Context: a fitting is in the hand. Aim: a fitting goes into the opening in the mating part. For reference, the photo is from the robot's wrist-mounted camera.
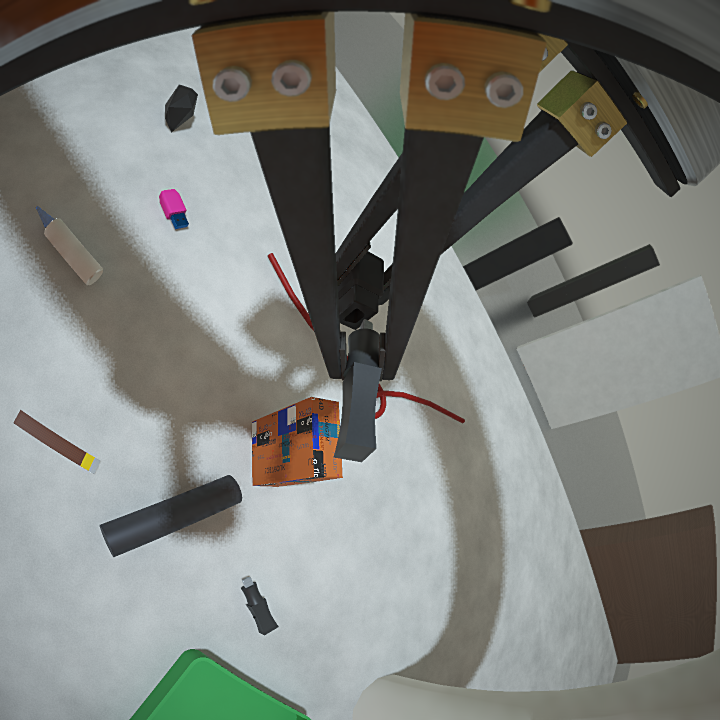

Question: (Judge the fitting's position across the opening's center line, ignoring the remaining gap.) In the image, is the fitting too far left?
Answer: No
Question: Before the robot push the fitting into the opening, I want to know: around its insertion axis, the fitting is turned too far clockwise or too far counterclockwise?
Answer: Too far counterclockwise
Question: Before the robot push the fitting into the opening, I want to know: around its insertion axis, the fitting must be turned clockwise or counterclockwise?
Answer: Clockwise
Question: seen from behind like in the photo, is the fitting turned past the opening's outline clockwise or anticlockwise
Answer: anticlockwise
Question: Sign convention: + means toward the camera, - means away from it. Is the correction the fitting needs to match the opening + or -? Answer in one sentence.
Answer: The correction is +.
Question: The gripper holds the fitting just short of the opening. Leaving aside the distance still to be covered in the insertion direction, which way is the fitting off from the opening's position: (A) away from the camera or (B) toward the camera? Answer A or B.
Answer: A
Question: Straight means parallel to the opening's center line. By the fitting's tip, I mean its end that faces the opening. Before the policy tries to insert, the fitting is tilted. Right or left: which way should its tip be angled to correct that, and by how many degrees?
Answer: Left, 2 degrees
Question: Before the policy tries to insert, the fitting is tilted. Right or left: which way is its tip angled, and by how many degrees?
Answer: Right, 2 degrees
